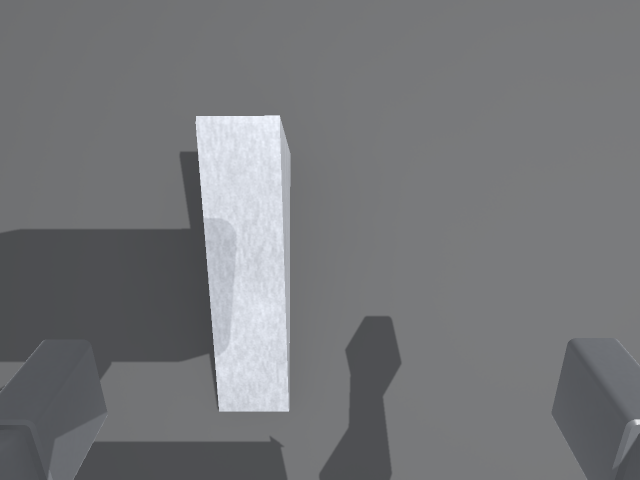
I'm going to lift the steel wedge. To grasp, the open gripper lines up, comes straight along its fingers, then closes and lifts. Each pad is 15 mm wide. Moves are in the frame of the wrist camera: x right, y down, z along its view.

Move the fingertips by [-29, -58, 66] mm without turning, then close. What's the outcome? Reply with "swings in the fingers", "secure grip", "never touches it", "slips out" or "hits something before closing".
secure grip

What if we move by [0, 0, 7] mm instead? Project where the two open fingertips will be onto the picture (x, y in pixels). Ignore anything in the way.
[115, 369] and [541, 368]

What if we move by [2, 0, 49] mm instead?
[183, 331] and [483, 330]
